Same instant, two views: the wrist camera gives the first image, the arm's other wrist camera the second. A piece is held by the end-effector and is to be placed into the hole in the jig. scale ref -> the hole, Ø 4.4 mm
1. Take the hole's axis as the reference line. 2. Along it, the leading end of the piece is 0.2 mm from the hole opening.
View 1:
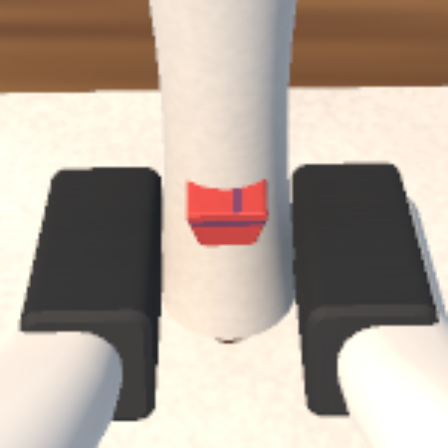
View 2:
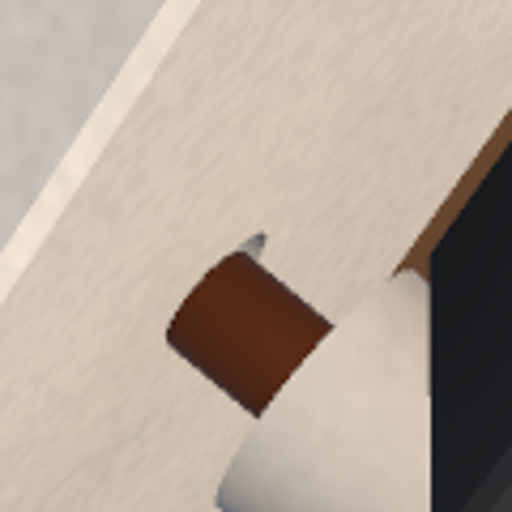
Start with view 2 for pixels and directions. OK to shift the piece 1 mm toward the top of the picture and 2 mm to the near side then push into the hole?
Not yet. That move goes the wrong way. Move the piece 1 mm toward the top of the picture and 2 mm to the far side. Then slide it straight in.
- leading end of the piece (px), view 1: (229, 322)
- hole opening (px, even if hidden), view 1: (229, 303)
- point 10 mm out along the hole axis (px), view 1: (227, 218)
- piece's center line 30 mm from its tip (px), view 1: (223, 26)
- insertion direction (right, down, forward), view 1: [0.00, 0.61, 0.79]
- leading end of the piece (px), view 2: (203, 296)
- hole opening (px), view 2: (222, 284)
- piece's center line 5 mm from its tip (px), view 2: (319, 392)
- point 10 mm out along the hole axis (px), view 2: (451, 474)
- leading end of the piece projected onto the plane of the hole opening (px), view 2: (200, 293)
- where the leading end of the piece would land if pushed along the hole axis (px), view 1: (229, 323)
